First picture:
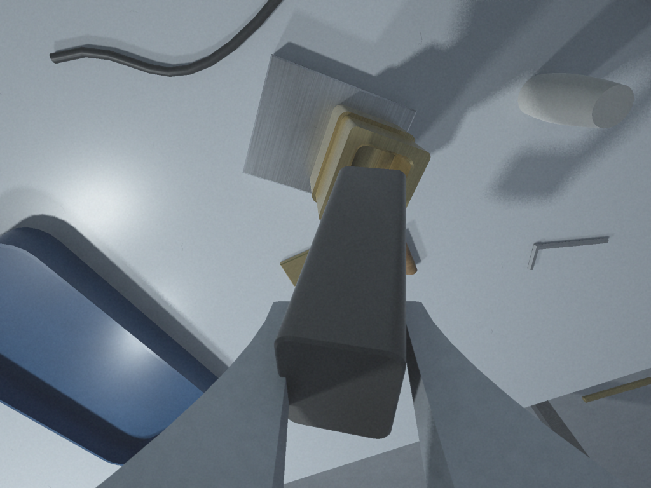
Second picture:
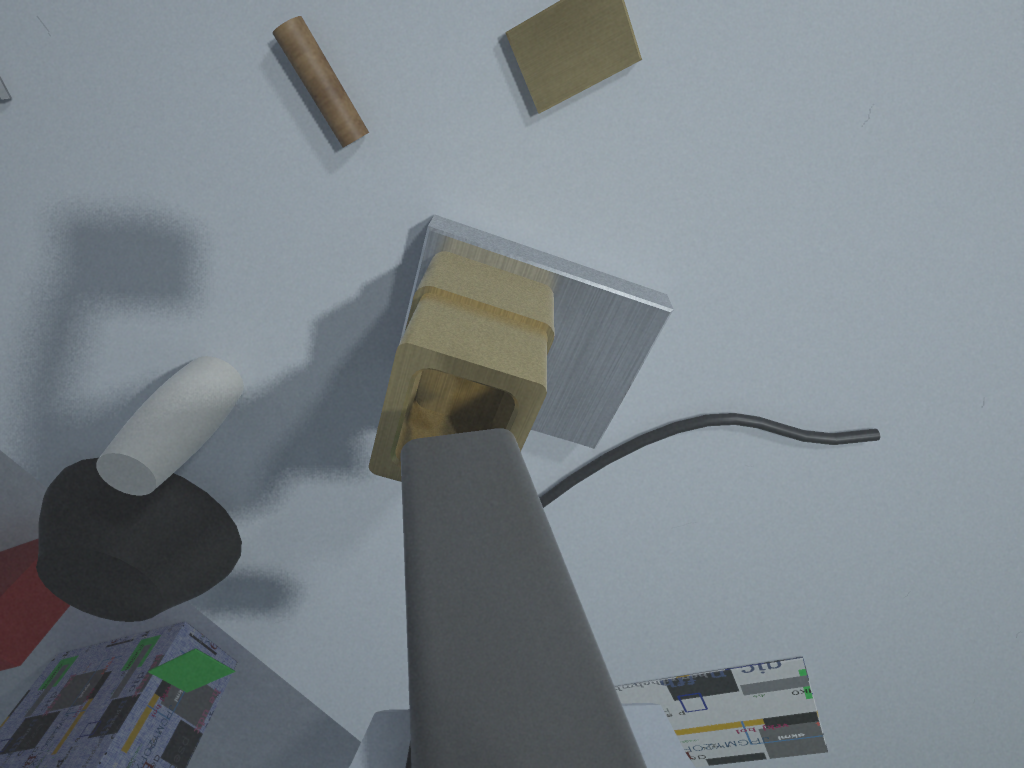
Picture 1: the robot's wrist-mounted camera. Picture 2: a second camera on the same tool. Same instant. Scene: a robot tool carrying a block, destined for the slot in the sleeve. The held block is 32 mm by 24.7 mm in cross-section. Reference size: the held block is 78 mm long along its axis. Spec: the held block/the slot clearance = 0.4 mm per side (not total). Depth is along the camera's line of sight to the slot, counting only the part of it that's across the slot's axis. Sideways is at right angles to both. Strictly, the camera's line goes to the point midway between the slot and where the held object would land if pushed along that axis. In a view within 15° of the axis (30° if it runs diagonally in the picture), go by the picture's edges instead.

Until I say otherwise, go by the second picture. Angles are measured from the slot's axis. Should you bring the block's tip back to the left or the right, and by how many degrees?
The right, 13°
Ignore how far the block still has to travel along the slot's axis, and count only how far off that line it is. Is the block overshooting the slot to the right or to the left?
right
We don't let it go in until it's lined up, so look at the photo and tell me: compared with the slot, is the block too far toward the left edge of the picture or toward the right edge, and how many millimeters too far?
Toward the right edge, 5 mm
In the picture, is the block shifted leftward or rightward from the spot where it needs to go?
It's shifted rightward.
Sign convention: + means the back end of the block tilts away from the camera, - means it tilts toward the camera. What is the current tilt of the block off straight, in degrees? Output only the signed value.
-11
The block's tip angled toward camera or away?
away
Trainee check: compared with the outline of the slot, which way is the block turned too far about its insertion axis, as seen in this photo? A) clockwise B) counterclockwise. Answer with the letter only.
B
